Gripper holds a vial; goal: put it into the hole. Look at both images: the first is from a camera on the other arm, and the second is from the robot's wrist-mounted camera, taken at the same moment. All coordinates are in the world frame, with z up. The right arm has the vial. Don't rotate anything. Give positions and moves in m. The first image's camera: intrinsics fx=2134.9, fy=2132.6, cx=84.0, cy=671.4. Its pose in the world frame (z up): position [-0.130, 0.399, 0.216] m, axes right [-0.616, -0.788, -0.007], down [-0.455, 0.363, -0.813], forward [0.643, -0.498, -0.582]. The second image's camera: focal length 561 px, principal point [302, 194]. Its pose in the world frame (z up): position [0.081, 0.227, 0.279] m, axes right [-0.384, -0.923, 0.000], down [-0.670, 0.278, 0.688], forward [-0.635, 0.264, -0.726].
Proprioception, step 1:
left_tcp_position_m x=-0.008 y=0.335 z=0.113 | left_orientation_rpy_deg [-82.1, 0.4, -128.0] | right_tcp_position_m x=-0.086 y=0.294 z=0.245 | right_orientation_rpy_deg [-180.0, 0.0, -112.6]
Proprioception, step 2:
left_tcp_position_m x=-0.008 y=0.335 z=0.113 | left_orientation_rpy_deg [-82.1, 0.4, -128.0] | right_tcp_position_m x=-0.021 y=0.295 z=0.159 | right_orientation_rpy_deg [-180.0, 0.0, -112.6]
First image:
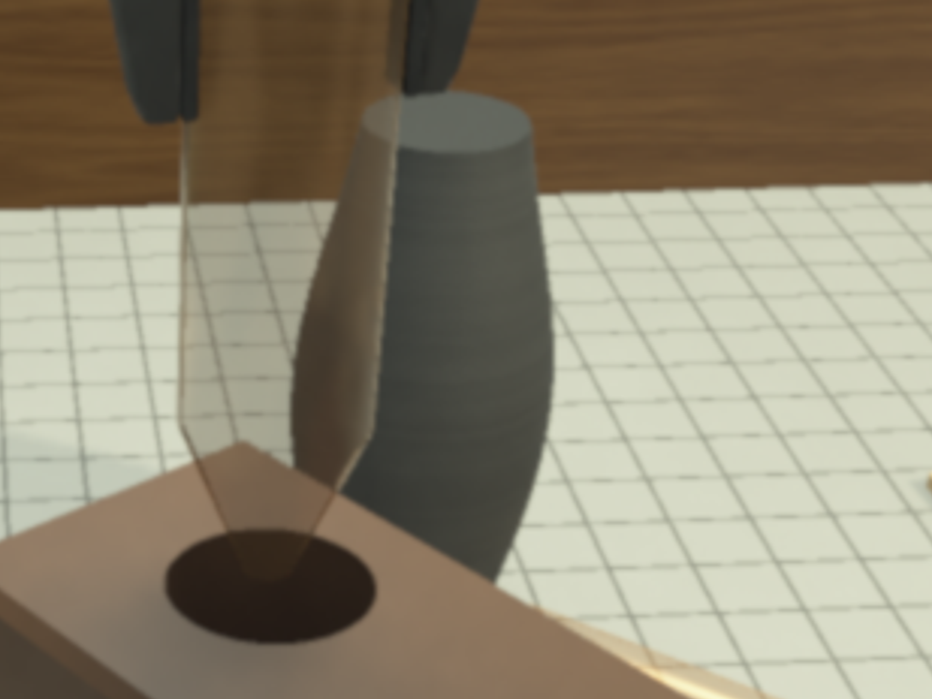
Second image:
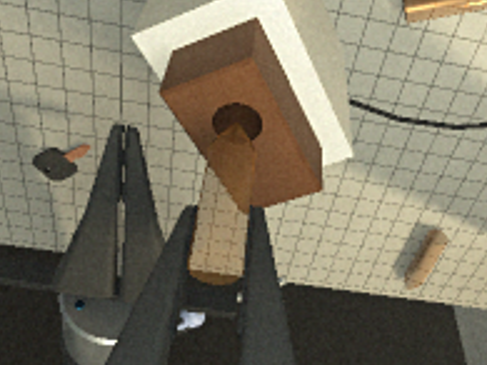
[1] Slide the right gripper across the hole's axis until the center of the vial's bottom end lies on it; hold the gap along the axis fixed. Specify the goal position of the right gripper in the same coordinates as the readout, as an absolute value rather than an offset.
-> x=-0.021 y=0.295 z=0.159
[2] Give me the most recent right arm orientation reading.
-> [-180.0, 0.0, -112.6]
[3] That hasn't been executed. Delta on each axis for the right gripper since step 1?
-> x=0.065 y=0.001 z=-0.086
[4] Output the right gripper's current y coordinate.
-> 0.295
